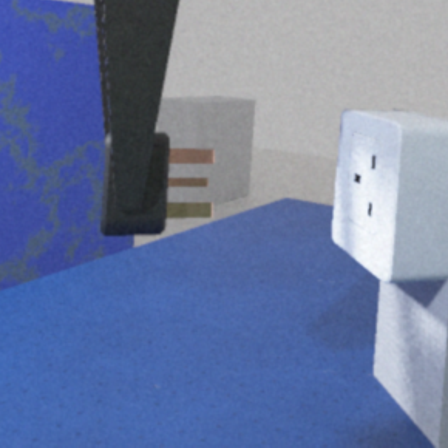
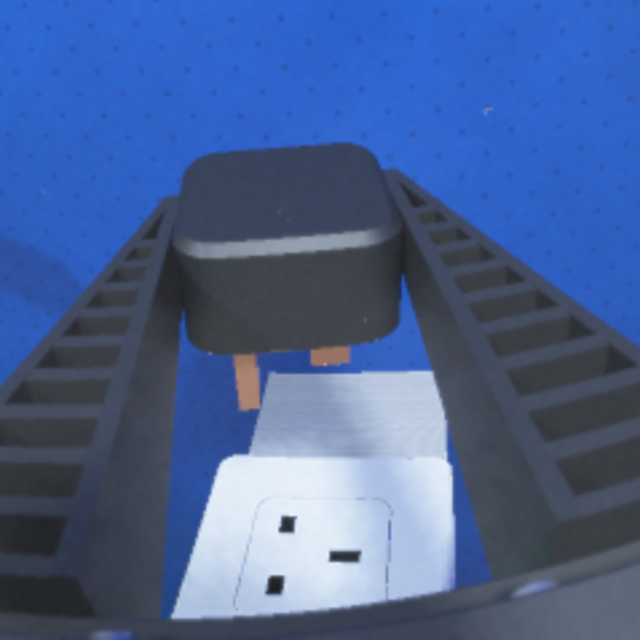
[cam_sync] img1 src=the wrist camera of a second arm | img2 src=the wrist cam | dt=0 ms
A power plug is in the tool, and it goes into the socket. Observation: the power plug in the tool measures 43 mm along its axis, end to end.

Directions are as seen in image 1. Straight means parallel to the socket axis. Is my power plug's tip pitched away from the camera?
No.
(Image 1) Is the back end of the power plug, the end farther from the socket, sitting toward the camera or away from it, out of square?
Away from it
